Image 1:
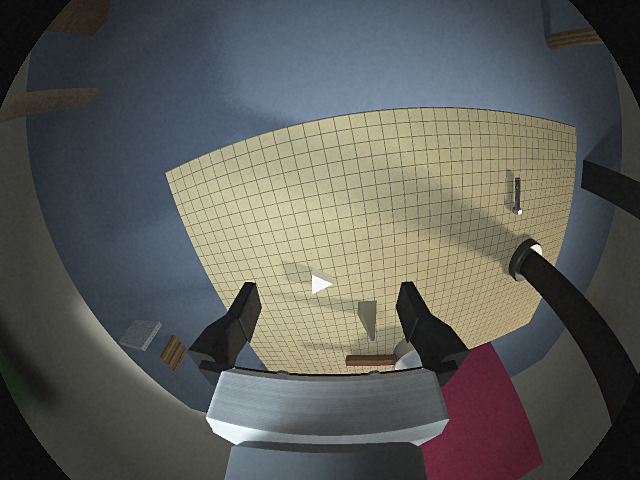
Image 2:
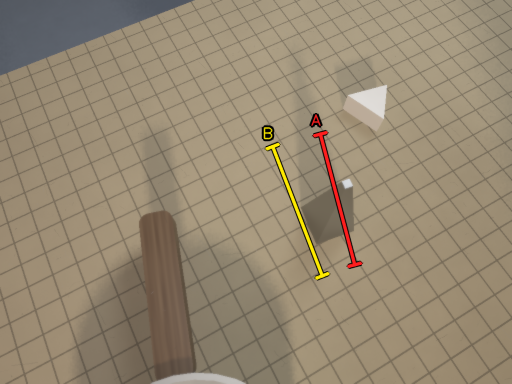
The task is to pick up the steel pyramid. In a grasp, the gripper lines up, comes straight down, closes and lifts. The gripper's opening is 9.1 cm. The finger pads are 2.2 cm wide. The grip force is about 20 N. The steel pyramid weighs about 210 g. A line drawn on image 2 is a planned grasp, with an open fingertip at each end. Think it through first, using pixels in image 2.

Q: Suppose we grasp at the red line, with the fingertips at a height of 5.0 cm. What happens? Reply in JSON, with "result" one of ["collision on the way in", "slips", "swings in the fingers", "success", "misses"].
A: Open fingertips: [320, 134] and [354, 264]
Way in: clear.
The fingers overlap it by 1.9 cm from their tips.
Width at the pads: 1.3 cm
Once gripped, the pads press on it about 10° from head-on.
Weight: about 210 g
Center of mass: [332, 210], 0.0 cm horizontally from the middle of where it's gripped
The pads can hold that.
Answer: {"result": "success"}
